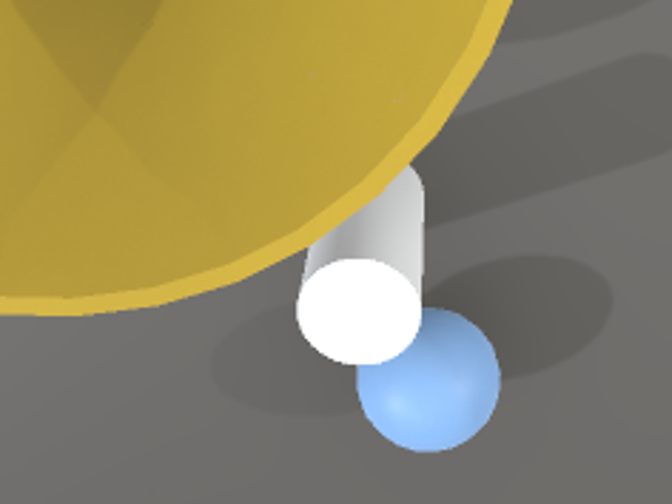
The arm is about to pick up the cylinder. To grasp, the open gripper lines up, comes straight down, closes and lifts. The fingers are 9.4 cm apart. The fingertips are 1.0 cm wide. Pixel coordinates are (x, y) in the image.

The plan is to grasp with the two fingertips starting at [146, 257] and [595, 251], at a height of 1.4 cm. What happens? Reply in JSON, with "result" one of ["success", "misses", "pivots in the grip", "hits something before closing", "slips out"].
{"result": "success"}
